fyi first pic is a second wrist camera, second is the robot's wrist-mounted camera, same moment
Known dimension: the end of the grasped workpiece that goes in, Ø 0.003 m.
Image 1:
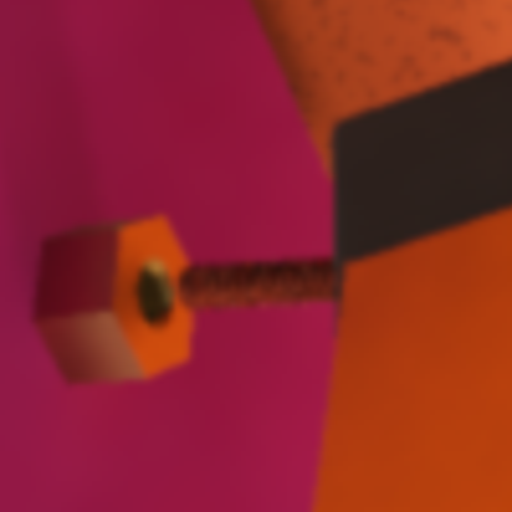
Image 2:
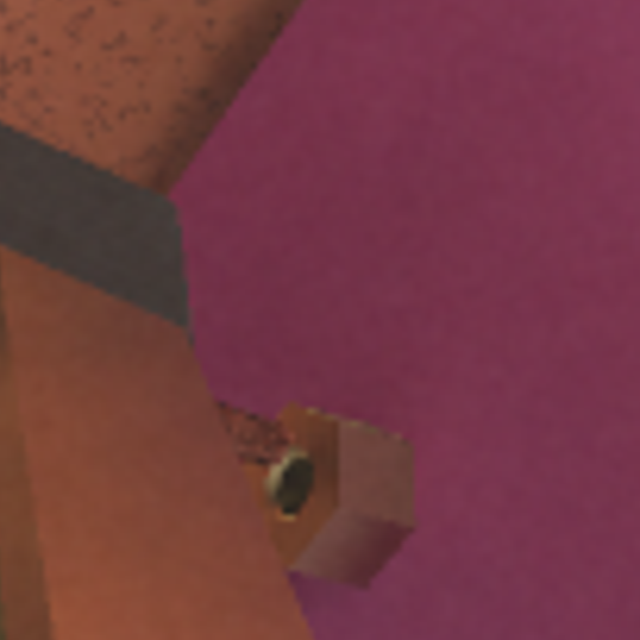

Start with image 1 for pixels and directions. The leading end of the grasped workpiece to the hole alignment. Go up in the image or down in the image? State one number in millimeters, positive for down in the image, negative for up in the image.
0
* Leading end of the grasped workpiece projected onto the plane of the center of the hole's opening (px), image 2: [289, 449]
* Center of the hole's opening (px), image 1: [155, 295]
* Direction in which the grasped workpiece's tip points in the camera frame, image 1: [-0.89, 0.12, 0.43]
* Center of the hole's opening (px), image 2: [288, 484]
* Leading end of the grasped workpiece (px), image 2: [276, 445]
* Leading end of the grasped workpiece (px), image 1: [186, 287]
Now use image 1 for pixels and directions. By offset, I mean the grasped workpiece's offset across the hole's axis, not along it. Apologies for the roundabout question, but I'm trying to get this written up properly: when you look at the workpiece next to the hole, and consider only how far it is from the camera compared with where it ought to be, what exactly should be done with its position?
Move it closer to the camera
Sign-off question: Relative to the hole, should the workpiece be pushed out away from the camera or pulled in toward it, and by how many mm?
In toward the camera, 2 mm
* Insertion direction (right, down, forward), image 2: [0.84, 0.25, 0.48]
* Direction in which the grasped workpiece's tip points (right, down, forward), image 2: [0.81, 0.28, 0.51]
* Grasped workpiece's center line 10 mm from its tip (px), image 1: [324, 279]
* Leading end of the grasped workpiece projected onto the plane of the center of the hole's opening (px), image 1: [172, 289]
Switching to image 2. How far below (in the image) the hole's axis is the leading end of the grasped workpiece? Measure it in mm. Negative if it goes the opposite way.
-2
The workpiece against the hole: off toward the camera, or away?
away
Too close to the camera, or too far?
Too far.
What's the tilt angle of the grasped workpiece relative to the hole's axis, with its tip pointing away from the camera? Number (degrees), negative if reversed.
2
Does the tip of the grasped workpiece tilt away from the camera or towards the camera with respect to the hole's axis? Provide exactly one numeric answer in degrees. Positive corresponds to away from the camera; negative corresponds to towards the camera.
2
